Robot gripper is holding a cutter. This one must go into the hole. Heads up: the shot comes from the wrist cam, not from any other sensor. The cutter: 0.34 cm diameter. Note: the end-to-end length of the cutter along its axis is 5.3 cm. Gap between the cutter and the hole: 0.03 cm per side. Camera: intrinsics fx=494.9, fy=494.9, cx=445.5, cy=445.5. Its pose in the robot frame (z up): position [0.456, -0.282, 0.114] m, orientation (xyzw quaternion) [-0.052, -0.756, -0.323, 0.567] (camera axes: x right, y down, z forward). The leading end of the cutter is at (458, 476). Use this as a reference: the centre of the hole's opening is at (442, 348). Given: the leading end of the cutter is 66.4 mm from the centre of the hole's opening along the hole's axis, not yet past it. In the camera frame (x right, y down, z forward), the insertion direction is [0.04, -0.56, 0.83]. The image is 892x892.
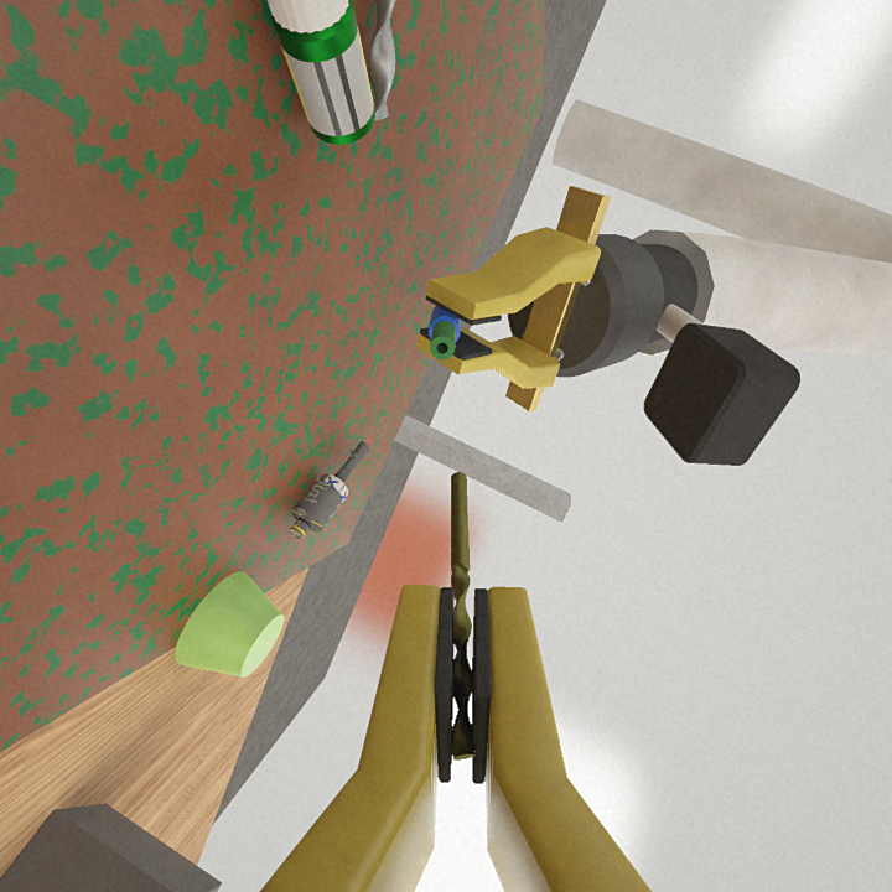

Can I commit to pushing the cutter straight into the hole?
No. Swing the cutter's back end 2° left and 6° towards the camera, pivoting on its leading end. Move the cutter 6.6 mm left. Then guide it straight in.

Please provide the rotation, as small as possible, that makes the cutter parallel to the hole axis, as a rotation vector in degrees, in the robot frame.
[2, 4, -5]

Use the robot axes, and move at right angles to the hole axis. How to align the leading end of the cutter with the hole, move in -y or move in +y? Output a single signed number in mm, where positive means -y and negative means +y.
-1.3

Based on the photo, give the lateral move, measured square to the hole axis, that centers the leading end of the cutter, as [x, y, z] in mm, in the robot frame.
[2.1, 1.3, -6.1]

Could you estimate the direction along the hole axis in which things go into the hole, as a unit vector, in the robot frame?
[-0.94, 0.00, -0.33]
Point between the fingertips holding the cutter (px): (463, 637)
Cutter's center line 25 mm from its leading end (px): (460, 576)
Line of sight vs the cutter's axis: 44°
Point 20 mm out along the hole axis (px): (439, 375)
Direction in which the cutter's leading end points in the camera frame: [0.01, -0.64, 0.76]
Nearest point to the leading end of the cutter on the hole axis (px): (427, 473)
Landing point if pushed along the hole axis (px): (462, 350)
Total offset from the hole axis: 6.6 mm
